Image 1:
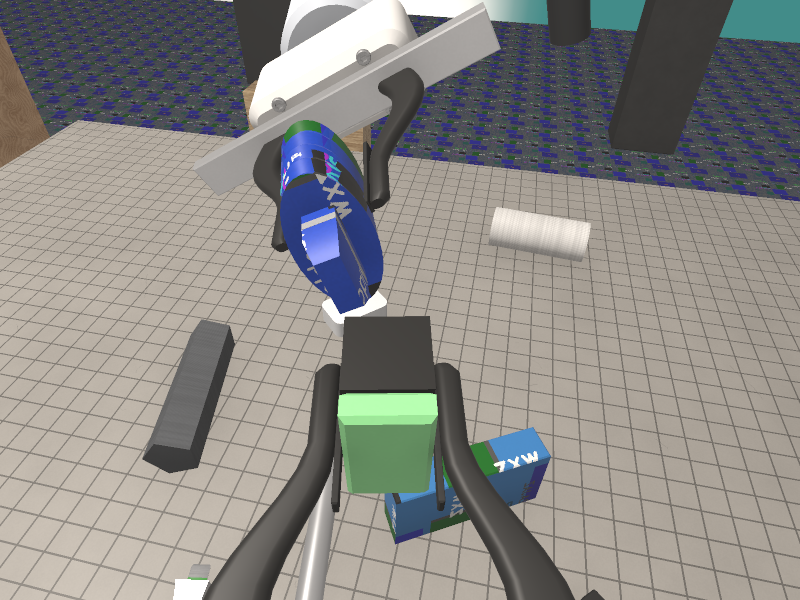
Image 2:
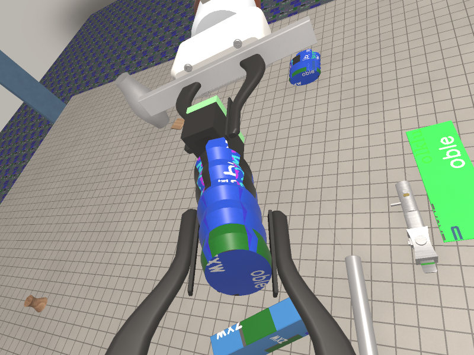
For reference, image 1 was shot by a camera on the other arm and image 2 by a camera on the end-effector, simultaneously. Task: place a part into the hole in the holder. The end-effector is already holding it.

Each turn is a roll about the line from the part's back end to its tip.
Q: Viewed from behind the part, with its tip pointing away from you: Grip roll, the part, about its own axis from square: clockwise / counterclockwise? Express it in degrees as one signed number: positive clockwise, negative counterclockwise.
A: -10
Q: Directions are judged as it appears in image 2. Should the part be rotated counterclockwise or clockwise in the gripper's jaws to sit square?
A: Clockwise
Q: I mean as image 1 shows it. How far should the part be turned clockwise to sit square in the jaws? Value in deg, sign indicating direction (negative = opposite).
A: -10
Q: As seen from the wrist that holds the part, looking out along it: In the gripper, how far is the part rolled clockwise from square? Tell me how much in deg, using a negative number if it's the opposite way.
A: -10
